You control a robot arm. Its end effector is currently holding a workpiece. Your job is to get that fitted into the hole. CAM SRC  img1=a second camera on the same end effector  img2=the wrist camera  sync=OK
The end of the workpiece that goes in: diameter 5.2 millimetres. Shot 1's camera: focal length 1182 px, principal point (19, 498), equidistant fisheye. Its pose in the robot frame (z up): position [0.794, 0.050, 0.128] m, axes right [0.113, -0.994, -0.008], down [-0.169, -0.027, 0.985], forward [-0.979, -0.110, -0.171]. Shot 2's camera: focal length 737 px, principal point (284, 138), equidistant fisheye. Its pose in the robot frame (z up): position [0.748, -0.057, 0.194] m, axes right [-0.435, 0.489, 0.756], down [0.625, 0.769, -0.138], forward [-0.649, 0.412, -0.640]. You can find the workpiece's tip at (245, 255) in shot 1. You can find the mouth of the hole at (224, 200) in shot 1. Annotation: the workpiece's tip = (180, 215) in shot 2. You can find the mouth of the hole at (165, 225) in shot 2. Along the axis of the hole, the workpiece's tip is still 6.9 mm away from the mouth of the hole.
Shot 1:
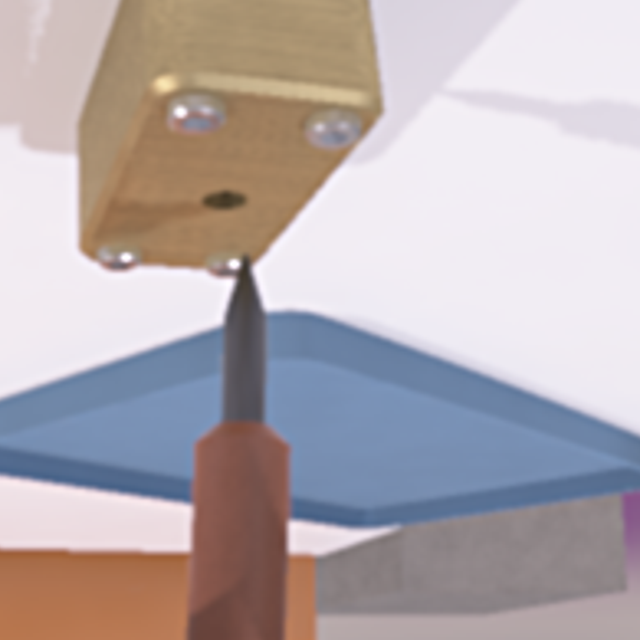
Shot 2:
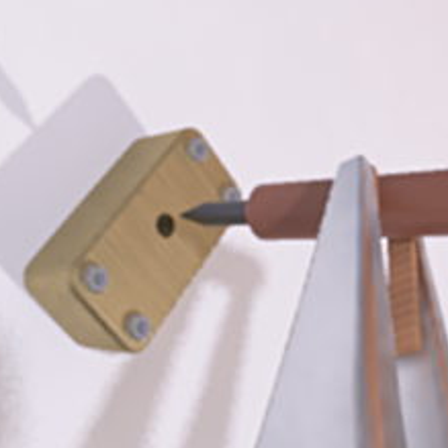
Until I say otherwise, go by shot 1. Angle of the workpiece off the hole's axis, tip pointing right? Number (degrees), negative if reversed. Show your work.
Tip at (245, 255)
30 mm back along its center line: (240, 503)
If it were straight, that would be at (255, 504)
The difference has a component of 14.8 px left
At about 8.82 px/mm, that's 14.8 / 8.82 = 1.7 mm
Its tail end leans asin(1.7 / 30) = 3° that way, so its tip points right
Final answer: 3
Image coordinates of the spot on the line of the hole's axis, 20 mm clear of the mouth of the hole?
(232, 359)
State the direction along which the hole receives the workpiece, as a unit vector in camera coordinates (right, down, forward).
[0.01, -0.99, 0.17]
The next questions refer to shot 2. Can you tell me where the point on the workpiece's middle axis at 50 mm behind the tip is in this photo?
(385, 206)
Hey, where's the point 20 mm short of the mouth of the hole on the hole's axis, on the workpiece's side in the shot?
(229, 219)
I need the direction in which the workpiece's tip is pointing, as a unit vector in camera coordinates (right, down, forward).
[-0.78, 0.10, 0.61]
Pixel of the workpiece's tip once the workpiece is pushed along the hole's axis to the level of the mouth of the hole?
(160, 217)
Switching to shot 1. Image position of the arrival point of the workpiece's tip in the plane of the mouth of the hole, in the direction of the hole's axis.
(242, 202)
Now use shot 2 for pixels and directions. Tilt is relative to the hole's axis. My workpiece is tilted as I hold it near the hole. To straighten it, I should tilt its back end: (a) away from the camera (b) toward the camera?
b
